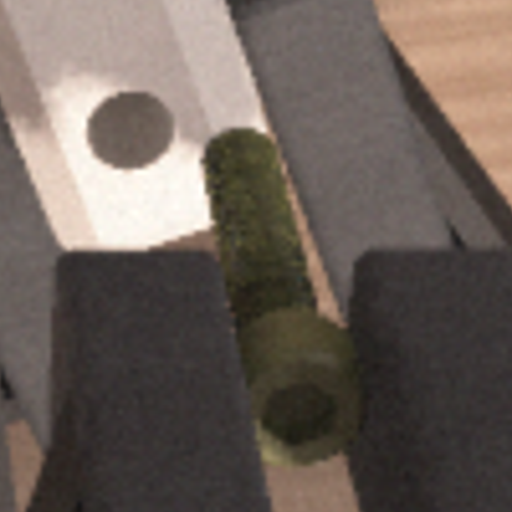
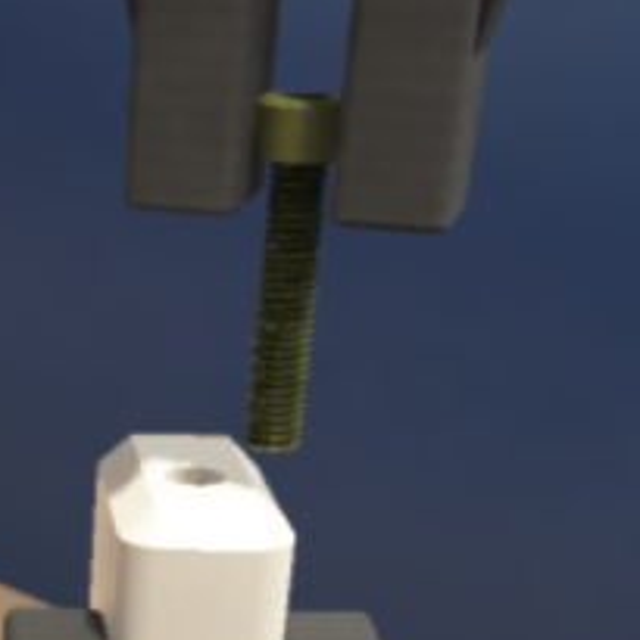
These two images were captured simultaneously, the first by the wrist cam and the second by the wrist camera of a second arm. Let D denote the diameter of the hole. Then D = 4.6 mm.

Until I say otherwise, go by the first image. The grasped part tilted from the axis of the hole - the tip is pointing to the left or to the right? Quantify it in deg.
0°
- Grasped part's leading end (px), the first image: (238, 159)
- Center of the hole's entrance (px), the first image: (130, 131)
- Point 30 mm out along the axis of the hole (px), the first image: (189, 462)
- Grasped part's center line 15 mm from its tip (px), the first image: (275, 315)
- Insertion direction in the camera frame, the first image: [0.00, -0.53, 0.85]
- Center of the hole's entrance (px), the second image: (195, 477)
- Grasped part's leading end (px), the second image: (271, 444)
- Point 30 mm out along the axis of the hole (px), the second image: (232, 31)
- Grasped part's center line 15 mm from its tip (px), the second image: (293, 226)
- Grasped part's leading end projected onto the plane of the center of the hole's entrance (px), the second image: (267, 486)
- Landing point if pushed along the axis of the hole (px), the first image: (231, 130)
